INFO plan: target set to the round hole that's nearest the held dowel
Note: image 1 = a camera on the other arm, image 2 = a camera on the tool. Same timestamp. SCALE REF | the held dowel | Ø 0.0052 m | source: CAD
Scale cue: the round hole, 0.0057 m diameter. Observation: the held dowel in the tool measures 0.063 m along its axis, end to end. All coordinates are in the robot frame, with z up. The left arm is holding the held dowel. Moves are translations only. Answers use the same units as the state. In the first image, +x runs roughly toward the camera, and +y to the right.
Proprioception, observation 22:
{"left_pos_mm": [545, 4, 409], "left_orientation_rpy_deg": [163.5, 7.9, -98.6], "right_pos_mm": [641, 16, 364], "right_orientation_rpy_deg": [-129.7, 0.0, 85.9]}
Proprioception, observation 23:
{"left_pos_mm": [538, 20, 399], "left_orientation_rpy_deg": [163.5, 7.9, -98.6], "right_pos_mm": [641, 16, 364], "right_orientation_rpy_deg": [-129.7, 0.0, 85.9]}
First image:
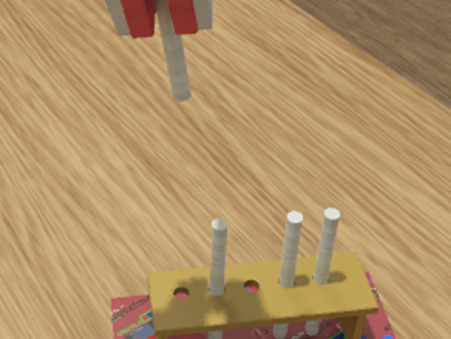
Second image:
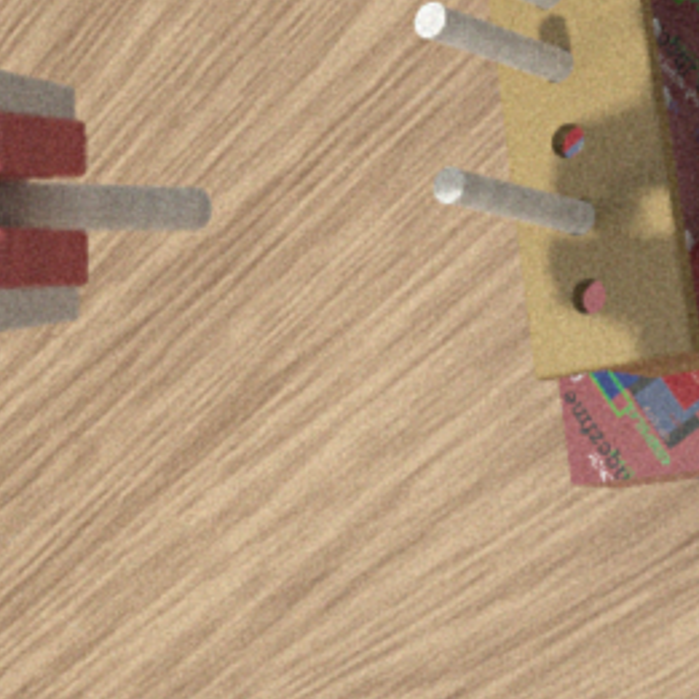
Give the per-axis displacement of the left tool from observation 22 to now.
[-7, 16, -10]
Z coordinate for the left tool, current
399 mm
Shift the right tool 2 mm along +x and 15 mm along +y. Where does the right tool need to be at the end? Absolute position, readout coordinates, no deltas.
[643, 31, 364]
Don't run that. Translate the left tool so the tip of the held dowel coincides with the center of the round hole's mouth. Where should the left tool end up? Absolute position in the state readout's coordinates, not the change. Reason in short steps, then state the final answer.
Now at [538, 20, 399]
Move by [-4, 0, -89]
x: 538 - 4 = 534
y: 20 + 0 = 20
z: 399 - 89 = 310
Final answer: [534, 20, 310]
